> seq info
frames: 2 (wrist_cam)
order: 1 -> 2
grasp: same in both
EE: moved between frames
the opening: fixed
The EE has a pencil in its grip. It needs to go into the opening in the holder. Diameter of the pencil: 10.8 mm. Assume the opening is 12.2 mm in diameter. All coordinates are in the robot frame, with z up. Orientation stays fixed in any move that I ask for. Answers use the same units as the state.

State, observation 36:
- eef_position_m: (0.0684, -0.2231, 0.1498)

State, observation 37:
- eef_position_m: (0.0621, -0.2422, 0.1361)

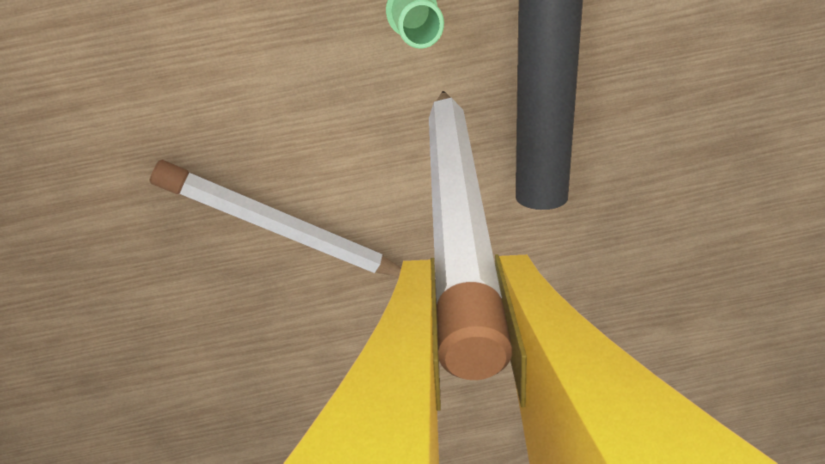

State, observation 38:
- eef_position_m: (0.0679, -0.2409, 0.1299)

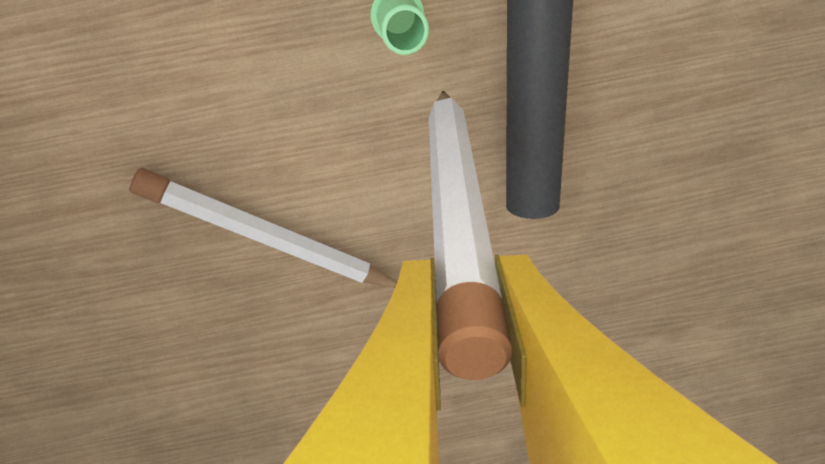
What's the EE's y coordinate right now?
-0.2409 m
